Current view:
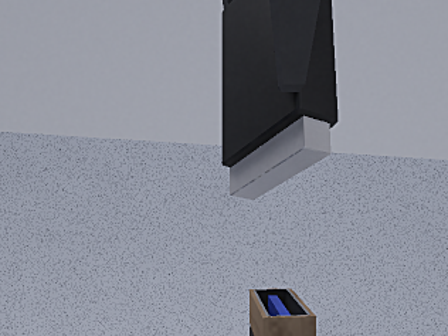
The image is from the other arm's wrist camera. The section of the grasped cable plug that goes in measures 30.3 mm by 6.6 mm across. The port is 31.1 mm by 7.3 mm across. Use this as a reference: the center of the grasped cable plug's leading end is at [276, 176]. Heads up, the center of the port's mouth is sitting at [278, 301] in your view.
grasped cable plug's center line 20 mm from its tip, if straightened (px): [275, 82]
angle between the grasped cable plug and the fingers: 32°

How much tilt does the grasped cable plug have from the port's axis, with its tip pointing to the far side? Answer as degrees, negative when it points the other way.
-22

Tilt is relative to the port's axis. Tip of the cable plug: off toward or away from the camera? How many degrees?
Toward, 22°
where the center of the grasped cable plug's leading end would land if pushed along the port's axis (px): [277, 296]
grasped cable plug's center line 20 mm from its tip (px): [274, 94]
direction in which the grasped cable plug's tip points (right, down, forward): [0.03, 0.96, -0.28]

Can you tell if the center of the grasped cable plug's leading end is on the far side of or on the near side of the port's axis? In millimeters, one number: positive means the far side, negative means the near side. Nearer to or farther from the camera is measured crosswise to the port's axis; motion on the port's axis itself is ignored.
5.5

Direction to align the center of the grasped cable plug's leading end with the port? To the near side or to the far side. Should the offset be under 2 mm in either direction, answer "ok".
near side
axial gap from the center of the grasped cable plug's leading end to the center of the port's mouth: 26.3 mm

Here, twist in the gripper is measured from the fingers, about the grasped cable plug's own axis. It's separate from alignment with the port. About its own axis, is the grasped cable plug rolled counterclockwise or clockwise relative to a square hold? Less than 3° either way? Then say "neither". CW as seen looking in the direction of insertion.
counterclockwise

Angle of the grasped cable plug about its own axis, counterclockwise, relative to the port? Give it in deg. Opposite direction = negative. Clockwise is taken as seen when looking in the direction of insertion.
26
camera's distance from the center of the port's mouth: 13.7 cm
